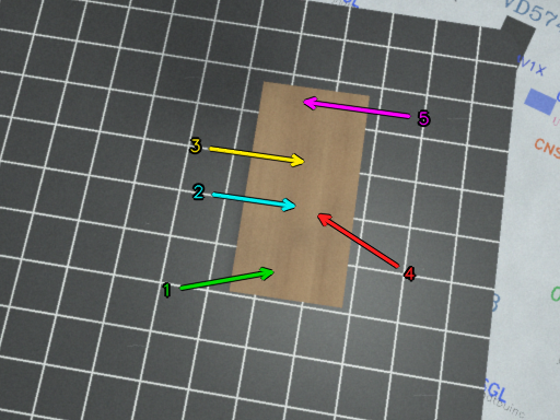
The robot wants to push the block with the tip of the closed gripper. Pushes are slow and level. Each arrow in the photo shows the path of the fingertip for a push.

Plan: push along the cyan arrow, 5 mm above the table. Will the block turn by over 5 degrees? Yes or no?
No
